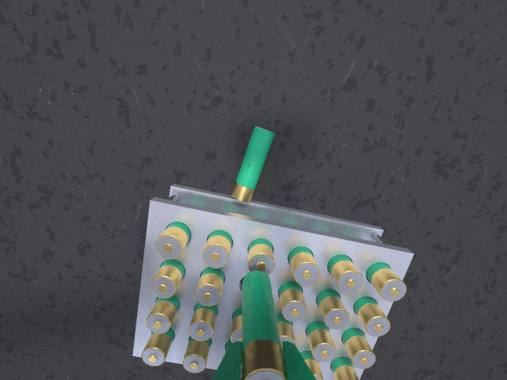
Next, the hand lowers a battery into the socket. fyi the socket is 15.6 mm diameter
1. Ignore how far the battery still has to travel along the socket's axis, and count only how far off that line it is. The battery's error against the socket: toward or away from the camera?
Toward

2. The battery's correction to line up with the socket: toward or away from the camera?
Away

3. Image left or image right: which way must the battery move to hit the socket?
Image left

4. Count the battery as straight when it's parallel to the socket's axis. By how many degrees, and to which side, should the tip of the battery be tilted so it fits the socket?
2.3° to the right

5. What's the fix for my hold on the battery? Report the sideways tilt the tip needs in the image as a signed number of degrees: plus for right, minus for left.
2.3°
